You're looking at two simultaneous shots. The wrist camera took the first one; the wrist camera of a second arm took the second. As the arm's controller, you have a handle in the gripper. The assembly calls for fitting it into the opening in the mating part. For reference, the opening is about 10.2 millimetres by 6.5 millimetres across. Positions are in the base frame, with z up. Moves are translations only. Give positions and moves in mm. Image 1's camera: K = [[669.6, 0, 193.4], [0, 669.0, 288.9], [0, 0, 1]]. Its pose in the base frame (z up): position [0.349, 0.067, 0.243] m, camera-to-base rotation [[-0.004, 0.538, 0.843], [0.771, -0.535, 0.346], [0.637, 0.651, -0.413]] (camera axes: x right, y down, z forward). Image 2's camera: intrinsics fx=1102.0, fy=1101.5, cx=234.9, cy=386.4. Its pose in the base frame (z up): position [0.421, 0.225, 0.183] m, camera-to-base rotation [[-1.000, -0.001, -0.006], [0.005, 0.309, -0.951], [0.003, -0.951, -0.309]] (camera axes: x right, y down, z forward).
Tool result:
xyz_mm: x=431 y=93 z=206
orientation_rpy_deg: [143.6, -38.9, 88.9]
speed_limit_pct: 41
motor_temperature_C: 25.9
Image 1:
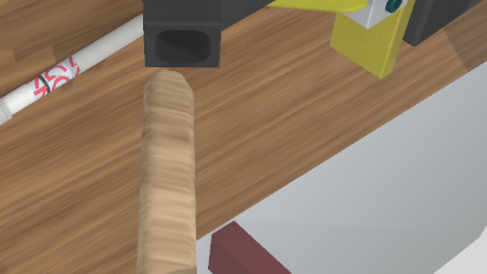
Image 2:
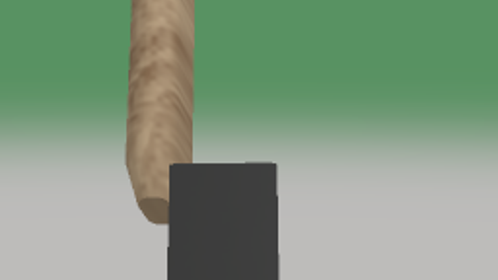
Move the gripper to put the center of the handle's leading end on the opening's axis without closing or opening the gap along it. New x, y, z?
x=425 y=95 z=208
